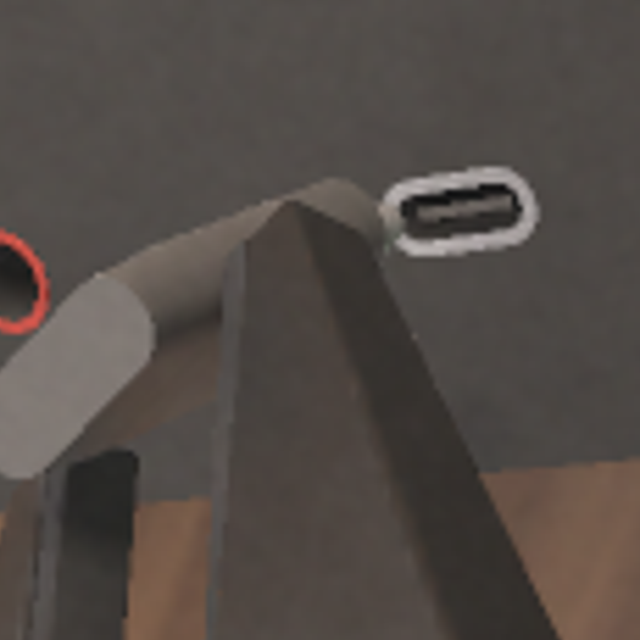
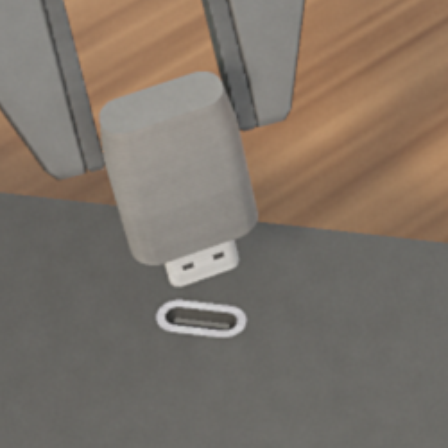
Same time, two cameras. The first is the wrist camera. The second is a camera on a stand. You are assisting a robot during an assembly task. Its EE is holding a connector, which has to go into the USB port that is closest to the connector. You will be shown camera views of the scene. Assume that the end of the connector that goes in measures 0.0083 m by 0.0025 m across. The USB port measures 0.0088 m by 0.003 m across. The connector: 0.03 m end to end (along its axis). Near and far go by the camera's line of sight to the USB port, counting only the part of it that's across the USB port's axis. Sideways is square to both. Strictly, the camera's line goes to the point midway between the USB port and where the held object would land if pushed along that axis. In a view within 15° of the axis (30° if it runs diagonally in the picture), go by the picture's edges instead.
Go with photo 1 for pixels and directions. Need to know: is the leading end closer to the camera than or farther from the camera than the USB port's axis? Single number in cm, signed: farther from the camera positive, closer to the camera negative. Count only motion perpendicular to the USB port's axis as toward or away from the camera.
0.1
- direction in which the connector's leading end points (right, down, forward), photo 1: [0.53, -0.17, 0.83]

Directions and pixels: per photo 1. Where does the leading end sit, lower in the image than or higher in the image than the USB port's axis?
higher

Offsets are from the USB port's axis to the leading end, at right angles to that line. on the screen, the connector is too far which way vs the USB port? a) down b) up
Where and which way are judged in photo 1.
b
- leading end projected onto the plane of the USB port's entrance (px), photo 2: (211, 326)
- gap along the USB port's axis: 1.0 cm
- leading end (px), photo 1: (356, 253)

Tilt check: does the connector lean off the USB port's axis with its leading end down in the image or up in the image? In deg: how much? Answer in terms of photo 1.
down, 5.5°

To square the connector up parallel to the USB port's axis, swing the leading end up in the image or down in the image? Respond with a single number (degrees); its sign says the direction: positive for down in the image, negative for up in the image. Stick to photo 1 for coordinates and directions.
-5.5
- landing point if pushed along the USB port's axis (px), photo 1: (434, 201)
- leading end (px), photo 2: (204, 270)
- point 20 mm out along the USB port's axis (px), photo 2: (186, 200)
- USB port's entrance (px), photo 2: (201, 318)

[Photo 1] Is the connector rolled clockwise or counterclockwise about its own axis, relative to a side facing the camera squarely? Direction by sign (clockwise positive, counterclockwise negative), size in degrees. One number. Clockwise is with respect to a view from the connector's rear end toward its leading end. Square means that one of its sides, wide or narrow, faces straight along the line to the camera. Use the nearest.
-18.3

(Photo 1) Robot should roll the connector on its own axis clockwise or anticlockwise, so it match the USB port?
clockwise

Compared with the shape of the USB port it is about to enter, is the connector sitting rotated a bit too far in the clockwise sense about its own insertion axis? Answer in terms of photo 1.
No

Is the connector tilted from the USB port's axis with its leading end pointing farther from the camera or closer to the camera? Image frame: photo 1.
farther

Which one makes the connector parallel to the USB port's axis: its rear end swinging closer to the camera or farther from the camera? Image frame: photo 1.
farther
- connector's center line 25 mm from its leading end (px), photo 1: (115, 356)
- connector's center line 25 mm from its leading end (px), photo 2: (169, 131)
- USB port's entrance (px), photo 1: (459, 212)
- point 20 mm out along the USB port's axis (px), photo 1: (289, 327)
